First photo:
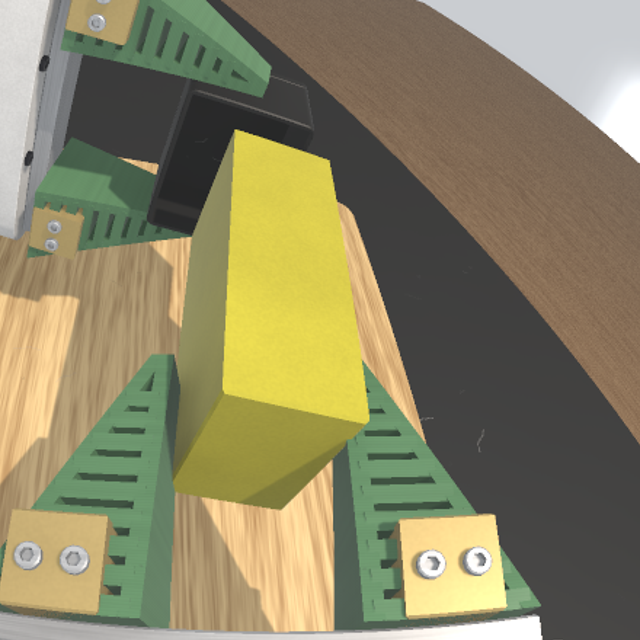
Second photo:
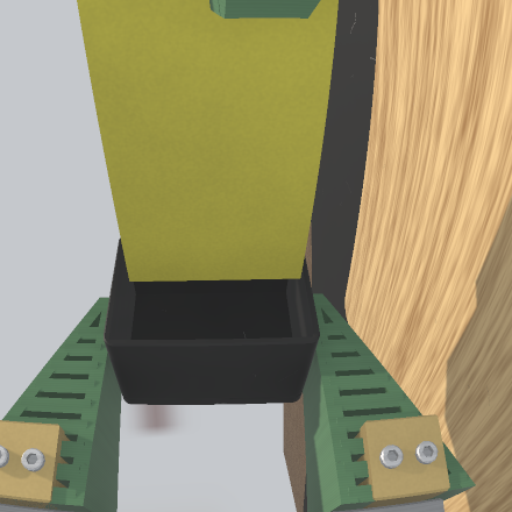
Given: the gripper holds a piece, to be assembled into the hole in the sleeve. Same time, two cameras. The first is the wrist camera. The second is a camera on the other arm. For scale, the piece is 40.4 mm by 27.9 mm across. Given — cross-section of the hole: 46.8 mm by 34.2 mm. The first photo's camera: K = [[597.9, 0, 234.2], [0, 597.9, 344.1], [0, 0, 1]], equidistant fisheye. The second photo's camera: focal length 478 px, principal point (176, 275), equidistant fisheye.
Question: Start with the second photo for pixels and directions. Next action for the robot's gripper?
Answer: Shift the piece 10.4 mm nearer to the camera. Then slide it straight in.
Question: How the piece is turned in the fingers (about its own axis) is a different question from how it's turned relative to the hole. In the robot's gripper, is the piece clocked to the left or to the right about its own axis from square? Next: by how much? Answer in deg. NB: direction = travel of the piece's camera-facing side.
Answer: 20° left
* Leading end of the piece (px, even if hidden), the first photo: (257, 198)
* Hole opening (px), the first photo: (225, 178)
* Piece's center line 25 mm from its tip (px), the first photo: (257, 254)
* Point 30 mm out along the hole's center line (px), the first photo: (220, 243)
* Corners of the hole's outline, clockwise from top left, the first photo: (192, 94), (310, 132), (252, 249), (150, 221)
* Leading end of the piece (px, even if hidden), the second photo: (214, 240)
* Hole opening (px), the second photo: (210, 281)
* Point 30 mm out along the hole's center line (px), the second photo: (208, 183)
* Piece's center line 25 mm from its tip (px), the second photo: (212, 159)
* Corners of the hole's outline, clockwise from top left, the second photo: (124, 236), (295, 232), (314, 336), (108, 339)
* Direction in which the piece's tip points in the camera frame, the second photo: [0.07, 0.67, 0.74]
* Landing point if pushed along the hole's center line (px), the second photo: (214, 251)
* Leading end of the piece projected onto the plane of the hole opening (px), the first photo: (257, 190)
